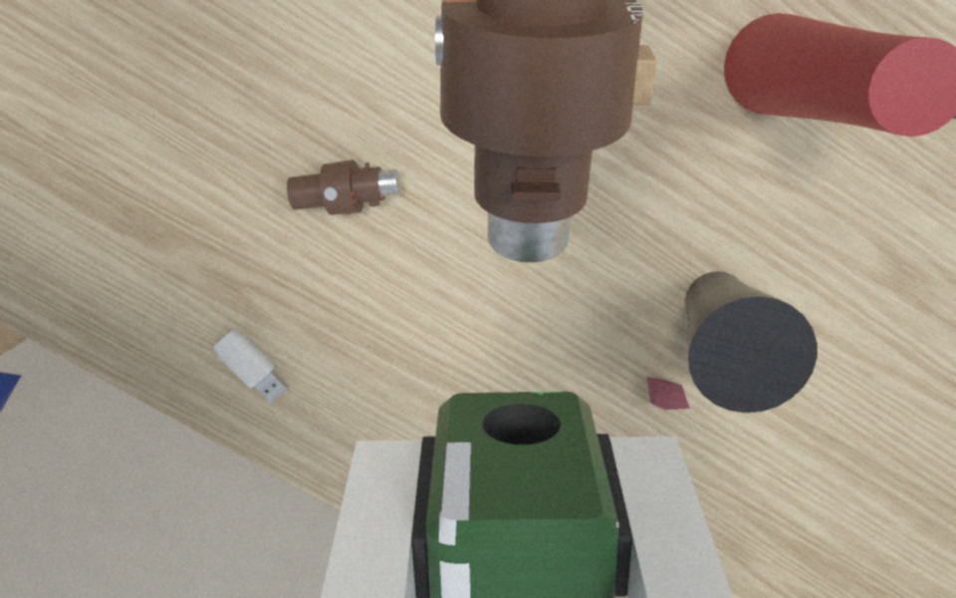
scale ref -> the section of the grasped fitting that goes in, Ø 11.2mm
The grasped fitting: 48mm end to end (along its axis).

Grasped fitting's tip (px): (527, 241)
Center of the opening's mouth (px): (521, 423)
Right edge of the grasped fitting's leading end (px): (566, 242)
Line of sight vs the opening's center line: 59°
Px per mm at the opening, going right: 6.7
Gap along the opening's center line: 28 mm
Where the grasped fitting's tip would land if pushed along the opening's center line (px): (527, 418)
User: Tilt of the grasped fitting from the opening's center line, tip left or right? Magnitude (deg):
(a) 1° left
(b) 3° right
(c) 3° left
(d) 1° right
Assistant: c
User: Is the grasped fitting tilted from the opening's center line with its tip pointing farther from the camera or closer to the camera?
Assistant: Farther
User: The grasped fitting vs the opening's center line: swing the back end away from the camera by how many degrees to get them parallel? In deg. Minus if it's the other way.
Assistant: +14
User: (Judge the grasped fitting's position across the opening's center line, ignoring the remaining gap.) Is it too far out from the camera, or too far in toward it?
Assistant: Too far out from the camera, 2 mm.
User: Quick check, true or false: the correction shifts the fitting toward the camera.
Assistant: True
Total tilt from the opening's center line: 14°
